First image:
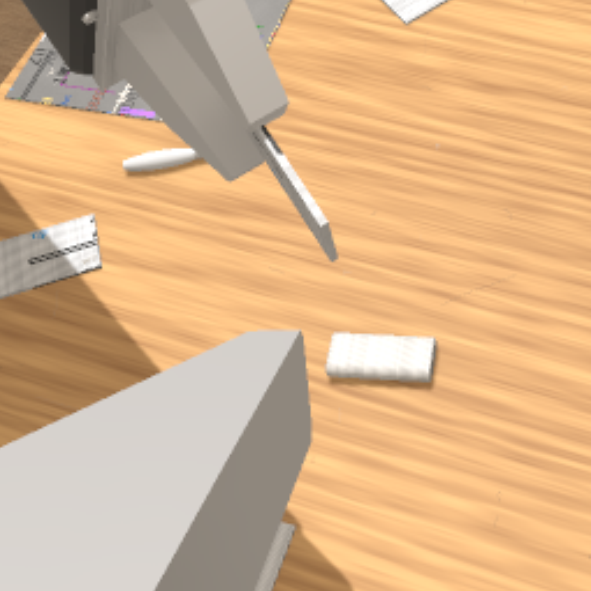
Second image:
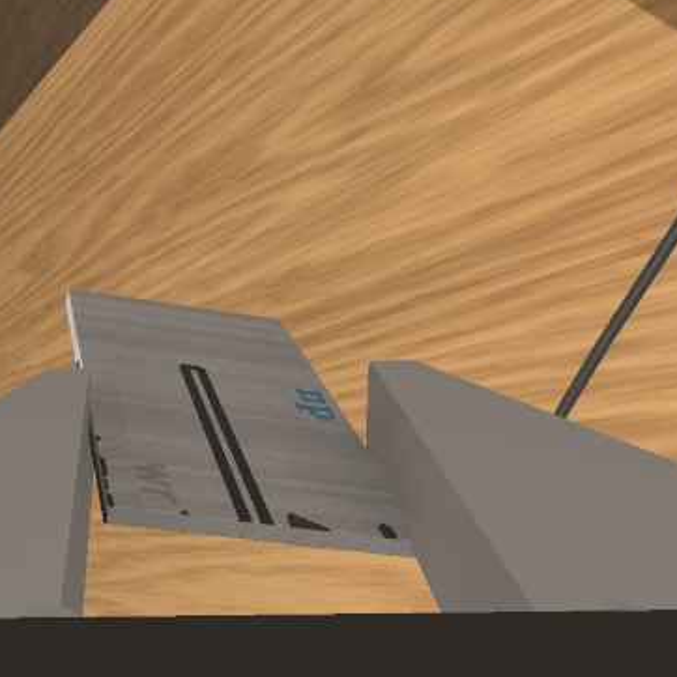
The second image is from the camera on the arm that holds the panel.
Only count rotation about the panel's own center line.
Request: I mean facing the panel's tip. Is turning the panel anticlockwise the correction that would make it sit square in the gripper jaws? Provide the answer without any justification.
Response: No
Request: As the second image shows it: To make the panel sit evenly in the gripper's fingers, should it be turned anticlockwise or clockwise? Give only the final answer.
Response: Anticlockwise
